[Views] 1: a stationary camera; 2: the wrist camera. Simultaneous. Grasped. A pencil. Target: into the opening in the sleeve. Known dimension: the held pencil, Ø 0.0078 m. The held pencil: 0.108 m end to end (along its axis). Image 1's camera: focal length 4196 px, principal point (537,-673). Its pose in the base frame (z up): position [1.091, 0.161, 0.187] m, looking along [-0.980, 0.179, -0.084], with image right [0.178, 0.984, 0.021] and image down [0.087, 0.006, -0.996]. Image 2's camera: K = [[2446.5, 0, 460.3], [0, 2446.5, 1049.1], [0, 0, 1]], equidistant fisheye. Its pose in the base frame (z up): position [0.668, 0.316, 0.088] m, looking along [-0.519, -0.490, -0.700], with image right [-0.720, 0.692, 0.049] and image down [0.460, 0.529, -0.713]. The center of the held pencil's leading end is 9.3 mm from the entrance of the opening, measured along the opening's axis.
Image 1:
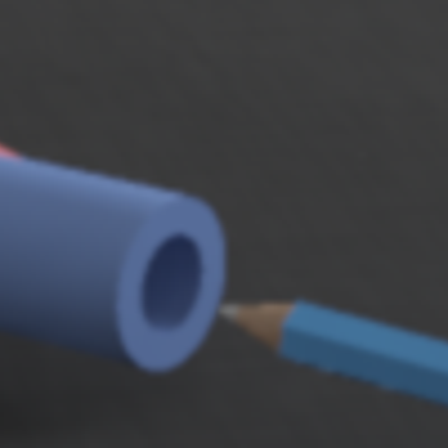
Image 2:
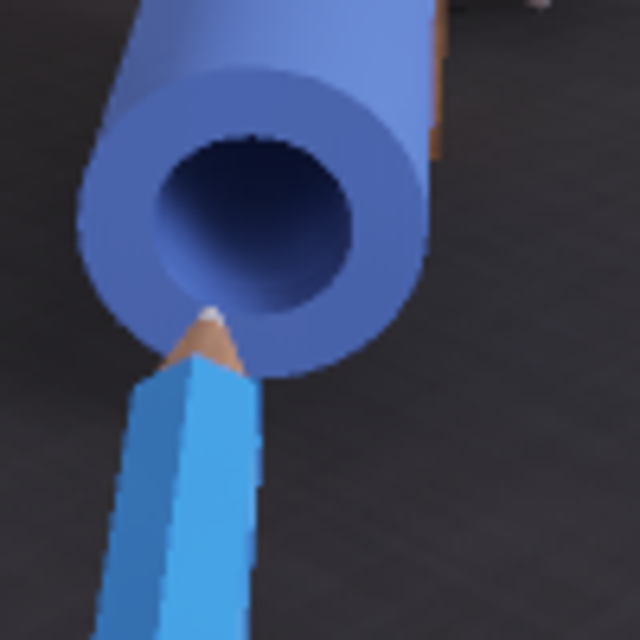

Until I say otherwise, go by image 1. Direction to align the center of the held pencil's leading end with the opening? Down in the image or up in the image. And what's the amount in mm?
1.7 mm up
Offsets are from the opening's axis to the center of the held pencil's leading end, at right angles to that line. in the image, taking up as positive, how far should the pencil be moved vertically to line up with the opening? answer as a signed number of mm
+1.7 mm
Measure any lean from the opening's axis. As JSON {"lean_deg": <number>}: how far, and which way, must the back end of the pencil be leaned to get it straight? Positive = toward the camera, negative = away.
{"lean_deg": 2}
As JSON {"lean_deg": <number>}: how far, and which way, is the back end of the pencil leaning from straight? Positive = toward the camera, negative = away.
{"lean_deg": -2}
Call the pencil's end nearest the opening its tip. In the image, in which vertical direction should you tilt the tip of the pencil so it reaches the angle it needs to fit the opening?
Down
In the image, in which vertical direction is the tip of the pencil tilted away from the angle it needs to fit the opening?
Up
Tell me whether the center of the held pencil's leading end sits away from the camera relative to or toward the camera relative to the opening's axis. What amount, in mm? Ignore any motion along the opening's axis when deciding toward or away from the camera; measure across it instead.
1.2 mm toward
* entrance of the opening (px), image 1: (172,283)
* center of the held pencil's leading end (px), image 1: (222,310)
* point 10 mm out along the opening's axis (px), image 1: (235,298)
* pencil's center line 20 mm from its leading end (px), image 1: (355,348)
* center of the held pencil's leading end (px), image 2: (210,311)
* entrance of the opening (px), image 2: (251,227)
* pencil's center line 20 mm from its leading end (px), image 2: (187,501)
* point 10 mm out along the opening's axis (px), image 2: (239,300)
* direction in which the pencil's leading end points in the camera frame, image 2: [-0.02, -0.73, 0.68]
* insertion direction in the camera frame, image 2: [0.00, -0.70, 0.71]
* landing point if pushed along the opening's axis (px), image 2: (223,243)
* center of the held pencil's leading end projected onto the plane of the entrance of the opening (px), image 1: (163,296)
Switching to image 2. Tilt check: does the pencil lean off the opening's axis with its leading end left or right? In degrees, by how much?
2° left
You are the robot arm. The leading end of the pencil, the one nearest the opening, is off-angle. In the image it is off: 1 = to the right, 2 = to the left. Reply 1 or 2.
2
